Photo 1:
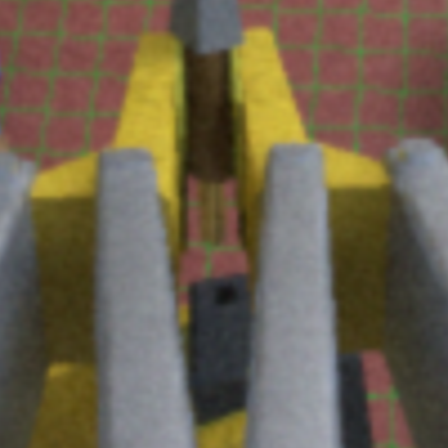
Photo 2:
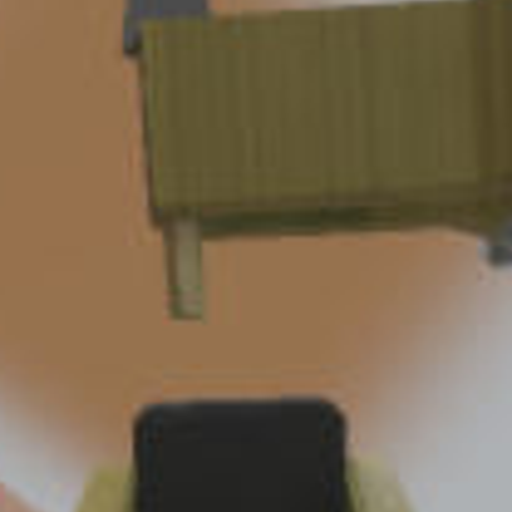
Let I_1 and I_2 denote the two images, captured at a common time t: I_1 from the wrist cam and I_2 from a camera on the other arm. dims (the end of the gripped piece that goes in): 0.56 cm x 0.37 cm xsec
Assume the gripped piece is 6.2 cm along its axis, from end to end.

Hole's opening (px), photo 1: (224, 295)
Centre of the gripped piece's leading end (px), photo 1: (213, 238)
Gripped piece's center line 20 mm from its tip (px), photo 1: (209, 132)
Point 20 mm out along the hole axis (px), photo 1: (205, 198)
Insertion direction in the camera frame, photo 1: [0.14, 0.87, 0.48]
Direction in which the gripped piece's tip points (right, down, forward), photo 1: [0.01, 0.90, 0.44]
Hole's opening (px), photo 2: (191, 403)
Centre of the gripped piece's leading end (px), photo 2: (188, 317)
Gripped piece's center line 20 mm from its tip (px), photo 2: (178, 171)
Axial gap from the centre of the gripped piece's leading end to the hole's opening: 12 mm
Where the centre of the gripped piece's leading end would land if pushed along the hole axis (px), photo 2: (192, 403)
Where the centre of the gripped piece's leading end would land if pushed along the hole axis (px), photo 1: (224, 295)
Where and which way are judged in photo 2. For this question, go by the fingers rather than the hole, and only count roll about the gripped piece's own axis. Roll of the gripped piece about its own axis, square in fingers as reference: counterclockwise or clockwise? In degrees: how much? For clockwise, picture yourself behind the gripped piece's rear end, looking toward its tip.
Hard to tell from this view: probably between 9° counterclockwise and 42° counterclockwise. A closer look or another angle would help.
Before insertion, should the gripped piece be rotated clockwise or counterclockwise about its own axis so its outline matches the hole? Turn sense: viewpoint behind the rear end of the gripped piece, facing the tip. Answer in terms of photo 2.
Clockwise
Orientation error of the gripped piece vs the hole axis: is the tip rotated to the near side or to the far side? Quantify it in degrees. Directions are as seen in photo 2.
8° to the near side
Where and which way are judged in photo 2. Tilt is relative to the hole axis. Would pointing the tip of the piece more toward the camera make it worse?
Yes
